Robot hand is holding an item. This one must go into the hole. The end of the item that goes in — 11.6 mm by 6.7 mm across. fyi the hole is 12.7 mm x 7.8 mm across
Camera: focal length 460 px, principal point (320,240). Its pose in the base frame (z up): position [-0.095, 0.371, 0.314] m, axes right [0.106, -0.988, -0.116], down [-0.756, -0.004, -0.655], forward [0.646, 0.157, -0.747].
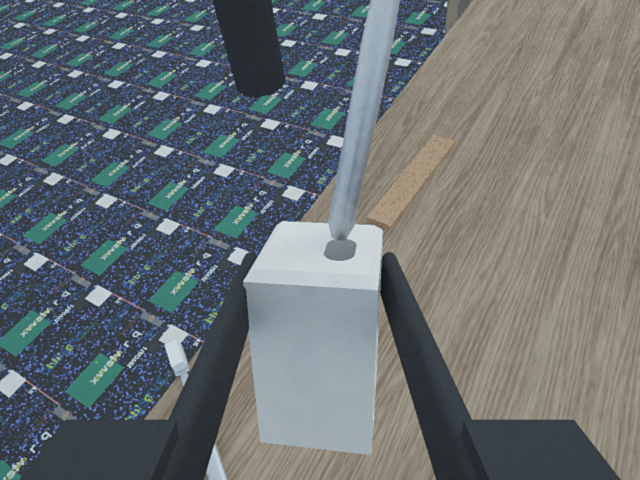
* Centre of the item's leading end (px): (339,235)
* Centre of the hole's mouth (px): (340,249)
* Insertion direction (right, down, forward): [0.02, 0.90, 0.43]
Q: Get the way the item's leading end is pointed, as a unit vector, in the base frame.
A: [-0.48, 0.22, -0.85]
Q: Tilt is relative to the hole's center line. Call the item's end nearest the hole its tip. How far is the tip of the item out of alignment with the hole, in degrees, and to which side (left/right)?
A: 11 degrees, left
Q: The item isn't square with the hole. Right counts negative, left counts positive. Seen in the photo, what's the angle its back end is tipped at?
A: -11°
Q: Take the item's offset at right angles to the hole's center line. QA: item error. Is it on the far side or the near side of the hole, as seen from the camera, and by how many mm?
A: Far side, 4 mm
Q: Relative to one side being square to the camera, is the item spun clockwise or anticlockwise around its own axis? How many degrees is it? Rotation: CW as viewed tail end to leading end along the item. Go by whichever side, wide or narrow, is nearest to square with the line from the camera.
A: Clockwise, 2°
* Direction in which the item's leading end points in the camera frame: [-0.17, 0.92, 0.36]
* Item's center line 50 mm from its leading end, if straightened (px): (338,21)
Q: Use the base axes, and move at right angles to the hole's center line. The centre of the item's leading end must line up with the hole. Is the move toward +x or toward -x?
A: -x
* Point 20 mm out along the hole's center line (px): (340,172)
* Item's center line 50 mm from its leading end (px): (380,25)
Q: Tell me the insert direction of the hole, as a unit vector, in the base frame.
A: [-0.40, 0.04, -0.91]
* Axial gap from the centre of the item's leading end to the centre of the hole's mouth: 2 mm
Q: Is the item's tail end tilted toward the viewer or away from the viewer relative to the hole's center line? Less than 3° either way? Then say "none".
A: Away
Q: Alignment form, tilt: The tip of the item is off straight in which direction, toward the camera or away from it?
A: The tip is off straight by 4° toward the camera.
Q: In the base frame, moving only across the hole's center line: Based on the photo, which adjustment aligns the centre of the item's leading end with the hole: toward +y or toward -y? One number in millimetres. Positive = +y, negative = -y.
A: -1
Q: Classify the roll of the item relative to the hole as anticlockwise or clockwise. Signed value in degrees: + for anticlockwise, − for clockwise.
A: 1
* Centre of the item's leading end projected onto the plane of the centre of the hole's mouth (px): (339,242)
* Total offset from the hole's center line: 4 mm
